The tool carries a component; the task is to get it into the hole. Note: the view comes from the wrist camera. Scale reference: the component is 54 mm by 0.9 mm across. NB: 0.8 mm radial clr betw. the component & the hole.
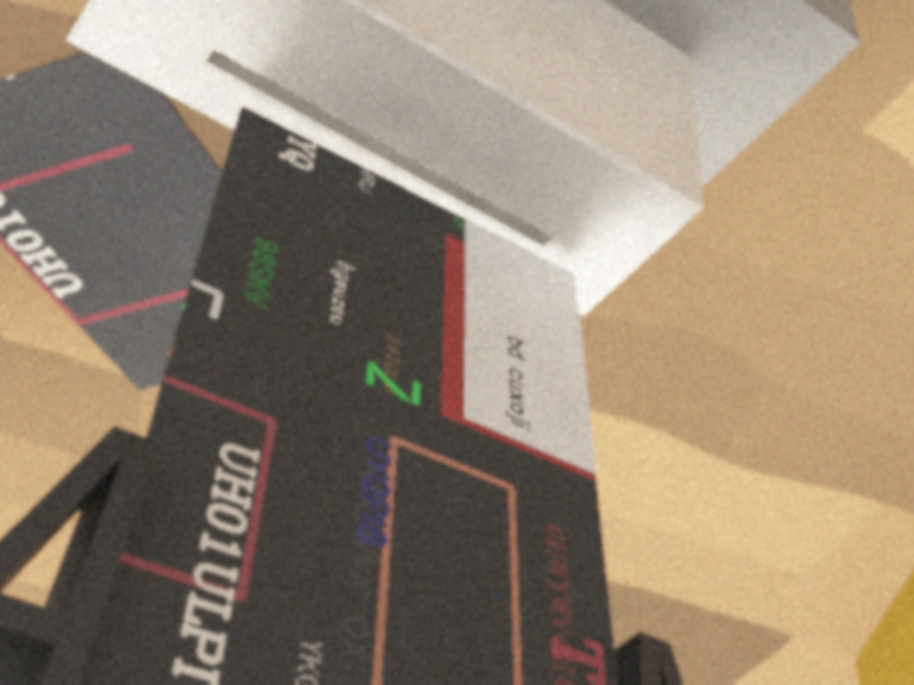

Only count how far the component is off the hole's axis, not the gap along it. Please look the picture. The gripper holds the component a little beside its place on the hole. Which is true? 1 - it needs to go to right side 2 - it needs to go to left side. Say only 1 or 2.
2
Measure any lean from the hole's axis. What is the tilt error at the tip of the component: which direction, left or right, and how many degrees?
Left, 3.8°
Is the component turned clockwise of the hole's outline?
No.
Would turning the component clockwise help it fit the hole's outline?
Yes.
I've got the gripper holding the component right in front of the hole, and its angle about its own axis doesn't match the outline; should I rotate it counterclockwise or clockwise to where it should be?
Rotate it 1.5° clockwise.
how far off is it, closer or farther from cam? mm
farther, 3.1 mm
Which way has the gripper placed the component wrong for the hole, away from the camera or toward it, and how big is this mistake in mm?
Away from the camera, 3.1 mm.
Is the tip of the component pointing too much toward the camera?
No
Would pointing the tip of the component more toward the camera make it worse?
No
